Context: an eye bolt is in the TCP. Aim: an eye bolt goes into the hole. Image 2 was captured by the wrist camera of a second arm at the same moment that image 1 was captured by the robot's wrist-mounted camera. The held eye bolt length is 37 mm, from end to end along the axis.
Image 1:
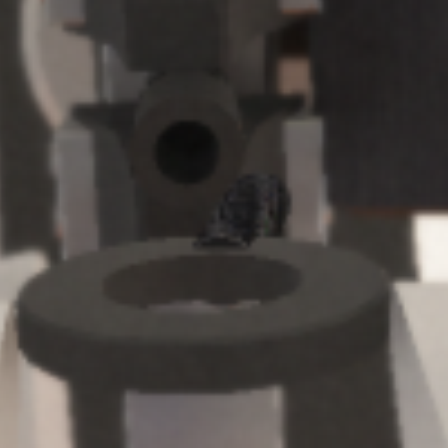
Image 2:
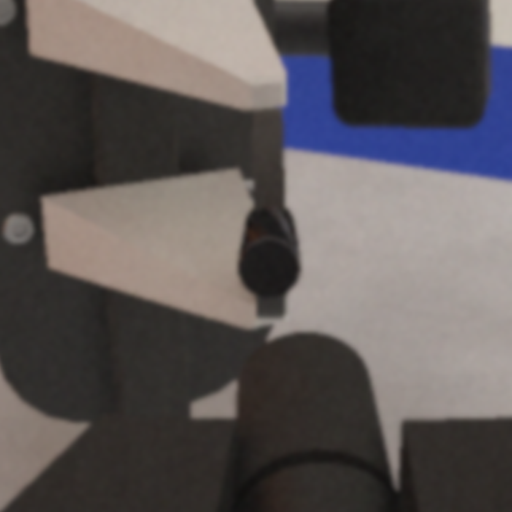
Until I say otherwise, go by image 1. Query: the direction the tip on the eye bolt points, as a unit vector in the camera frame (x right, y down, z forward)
[0.20, -0.30, 0.93]

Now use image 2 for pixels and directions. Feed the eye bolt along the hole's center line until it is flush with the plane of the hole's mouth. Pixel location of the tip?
[271, 322]

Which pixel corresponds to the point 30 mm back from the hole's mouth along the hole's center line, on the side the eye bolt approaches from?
[289, 236]

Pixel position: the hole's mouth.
[304, 391]

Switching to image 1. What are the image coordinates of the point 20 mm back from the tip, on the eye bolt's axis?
[218, 277]

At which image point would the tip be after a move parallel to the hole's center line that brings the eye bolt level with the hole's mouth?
[254, 176]

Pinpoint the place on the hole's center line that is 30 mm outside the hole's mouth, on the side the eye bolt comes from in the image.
[186, 254]

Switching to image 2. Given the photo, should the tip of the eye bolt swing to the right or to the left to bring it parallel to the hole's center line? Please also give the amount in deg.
0°

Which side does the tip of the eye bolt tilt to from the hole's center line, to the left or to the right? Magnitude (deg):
0°

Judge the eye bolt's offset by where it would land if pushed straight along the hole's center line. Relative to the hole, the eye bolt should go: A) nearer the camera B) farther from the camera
B

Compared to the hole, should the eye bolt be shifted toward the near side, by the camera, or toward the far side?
Toward the far side, 5.5 mm.

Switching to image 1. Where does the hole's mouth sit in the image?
[187, 152]

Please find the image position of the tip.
[259, 203]

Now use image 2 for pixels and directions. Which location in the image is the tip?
[269, 269]

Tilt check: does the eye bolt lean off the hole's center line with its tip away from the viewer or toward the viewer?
toward

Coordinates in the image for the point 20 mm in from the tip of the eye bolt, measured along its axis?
[269, 223]
